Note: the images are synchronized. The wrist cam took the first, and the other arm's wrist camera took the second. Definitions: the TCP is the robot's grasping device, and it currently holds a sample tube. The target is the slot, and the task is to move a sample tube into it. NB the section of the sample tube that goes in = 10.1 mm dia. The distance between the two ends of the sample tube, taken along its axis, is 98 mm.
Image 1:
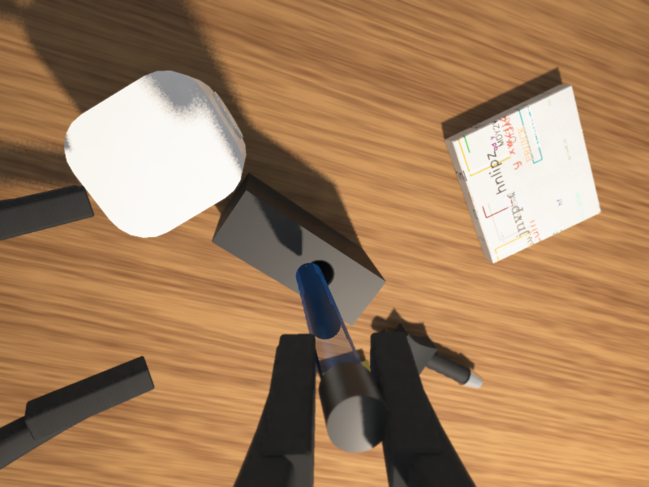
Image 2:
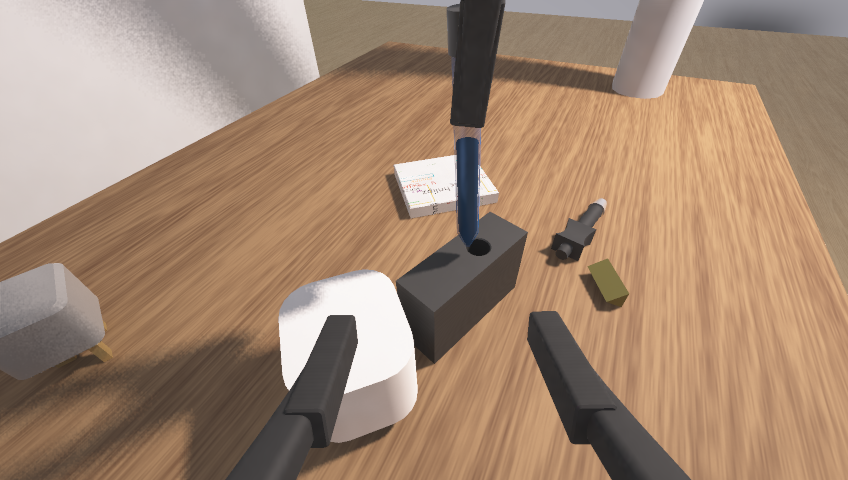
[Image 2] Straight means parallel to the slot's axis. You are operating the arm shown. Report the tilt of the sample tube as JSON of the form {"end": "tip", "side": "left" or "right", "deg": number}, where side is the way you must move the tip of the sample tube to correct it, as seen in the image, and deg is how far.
{"end": "tip", "side": "left", "deg": 4}
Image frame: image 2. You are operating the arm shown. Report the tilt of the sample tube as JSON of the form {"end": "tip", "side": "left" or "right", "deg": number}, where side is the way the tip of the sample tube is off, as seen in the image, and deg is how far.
{"end": "tip", "side": "right", "deg": 4}
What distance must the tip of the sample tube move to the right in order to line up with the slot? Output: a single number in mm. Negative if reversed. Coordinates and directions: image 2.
5.1
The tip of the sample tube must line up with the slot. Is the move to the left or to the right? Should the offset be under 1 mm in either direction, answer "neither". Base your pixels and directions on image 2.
Right
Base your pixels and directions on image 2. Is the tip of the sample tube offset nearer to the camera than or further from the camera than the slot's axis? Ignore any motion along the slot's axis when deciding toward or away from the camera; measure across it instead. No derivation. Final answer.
Nearer
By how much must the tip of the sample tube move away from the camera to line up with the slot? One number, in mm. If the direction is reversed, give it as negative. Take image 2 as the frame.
5.6
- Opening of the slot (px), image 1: (318, 274)
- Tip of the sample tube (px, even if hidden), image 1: (306, 268)
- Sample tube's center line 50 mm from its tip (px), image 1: (323, 319)
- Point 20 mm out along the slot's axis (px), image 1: (325, 294)
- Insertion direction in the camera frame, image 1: [-0.13, -0.30, 0.95]
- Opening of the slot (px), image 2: (478, 246)
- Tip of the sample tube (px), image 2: (467, 245)
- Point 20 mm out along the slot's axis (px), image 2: (481, 215)
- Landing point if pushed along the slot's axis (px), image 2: (467, 253)
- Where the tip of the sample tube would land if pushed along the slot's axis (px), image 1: (305, 263)
